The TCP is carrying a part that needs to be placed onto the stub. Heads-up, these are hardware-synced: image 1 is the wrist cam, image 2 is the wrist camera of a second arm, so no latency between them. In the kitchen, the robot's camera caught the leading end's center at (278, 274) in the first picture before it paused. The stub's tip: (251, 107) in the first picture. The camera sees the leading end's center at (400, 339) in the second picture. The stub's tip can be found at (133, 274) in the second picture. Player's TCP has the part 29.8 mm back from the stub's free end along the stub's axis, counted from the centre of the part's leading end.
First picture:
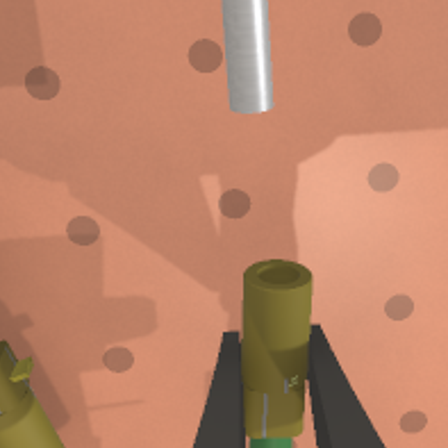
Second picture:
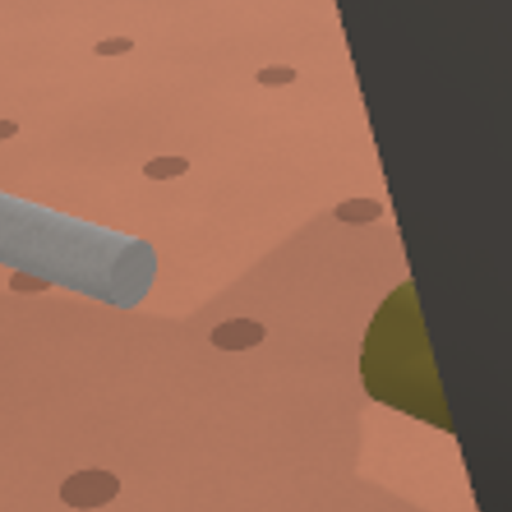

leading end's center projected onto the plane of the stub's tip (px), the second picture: (149, 252)
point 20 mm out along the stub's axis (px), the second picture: (295, 332)
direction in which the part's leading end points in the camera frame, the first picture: [0.05, -0.95, -0.30]
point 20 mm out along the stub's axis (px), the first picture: (259, 220)
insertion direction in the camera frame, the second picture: [-0.84, -0.30, 0.44]
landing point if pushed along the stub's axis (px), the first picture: (268, 107)
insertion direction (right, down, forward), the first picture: [-0.04, -0.94, -0.33]
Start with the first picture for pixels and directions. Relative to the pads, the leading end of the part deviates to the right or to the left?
right
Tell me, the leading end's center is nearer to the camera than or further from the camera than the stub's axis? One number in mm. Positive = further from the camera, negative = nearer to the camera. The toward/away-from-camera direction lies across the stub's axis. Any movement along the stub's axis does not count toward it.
-1.0
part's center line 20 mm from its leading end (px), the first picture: (274, 373)
